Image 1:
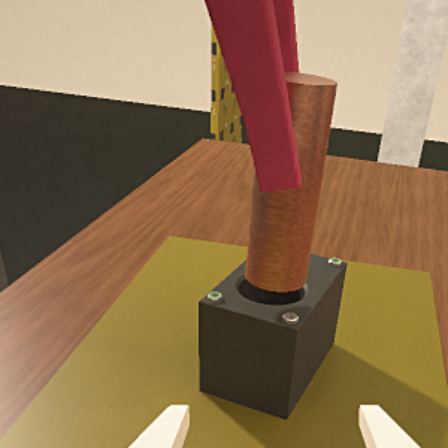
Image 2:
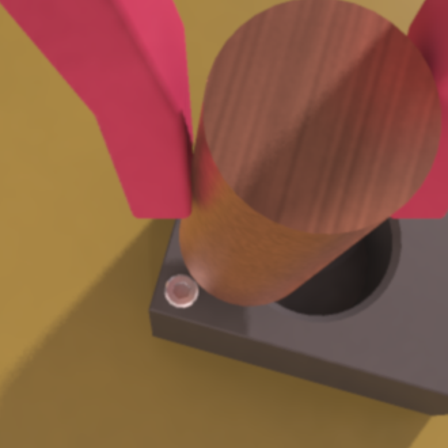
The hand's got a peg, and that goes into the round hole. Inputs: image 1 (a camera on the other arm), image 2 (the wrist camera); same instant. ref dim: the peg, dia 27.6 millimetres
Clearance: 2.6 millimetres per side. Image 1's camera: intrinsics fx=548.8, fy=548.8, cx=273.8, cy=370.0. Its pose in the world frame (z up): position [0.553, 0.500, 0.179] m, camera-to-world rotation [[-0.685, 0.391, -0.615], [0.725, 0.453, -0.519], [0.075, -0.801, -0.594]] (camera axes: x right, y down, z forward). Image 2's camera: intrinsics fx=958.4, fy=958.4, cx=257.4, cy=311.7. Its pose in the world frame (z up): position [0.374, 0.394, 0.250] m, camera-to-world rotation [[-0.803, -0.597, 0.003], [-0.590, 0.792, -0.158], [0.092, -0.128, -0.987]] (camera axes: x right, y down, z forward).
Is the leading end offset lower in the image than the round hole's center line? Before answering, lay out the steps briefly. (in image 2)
Leading end at (249, 236), round hole at (318, 238)
Gap along the axis ≈ 13.2 mm
Pushed straight in, it lands at (244, 249)
Its miss has a component of 12.2 px down in the image
Scale that way ≈ 4.66 px/mm
Offset = 12.2 / 4.66 = 2.6 mm
Answer: Yes

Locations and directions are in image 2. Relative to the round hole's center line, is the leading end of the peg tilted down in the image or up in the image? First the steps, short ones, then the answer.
Leading end at (249, 236)
50 mm back along its center line: (285, 176)
If it were straight, that would be at (278, 165)
The difference has a component of 11.3 px down in the image
At about 6.72 px/mm, that's 11.3 / 6.72 = 1.7 mm
Its upper end leans asin(1.7 / 50) = 2° that way, so its leading end points up in the image
Answer: Up

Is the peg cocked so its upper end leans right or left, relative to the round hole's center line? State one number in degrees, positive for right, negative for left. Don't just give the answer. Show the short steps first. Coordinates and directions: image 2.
Leading end at (249, 236)
50 mm back along its center line: (285, 176)
If it were straight, that would be at (278, 165)
The difference has a component of 7.7 px right
At about 6.86 px/mm, that's 7.7 / 6.86 = 1.1 mm
Its upper end leans asin(1.1 / 50) = 1° that way, so its leading end points left
Answer: +1

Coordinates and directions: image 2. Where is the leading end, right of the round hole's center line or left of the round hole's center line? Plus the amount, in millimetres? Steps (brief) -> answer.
Leading end at (249, 236), round hole at (318, 238)
Gap along the axis ≈ 13.2 mm
Pushed straight in, it lands at (244, 249)
Its miss has a component of 74.5 px left
Scale that way ≈ 4.71 px/mm
Offset = 74.5 / 4.71 = 15.8 mm
Answer: Left, 15.8 mm

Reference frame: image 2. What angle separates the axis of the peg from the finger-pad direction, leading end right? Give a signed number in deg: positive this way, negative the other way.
-5
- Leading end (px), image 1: (275, 277)
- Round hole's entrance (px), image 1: (272, 286)
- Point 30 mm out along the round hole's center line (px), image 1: (276, 227)
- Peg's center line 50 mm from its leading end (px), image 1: (289, 163)
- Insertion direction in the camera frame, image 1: [-0.08, 0.80, 0.59]
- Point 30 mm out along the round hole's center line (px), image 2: (344, 204)
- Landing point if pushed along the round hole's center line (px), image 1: (273, 303)
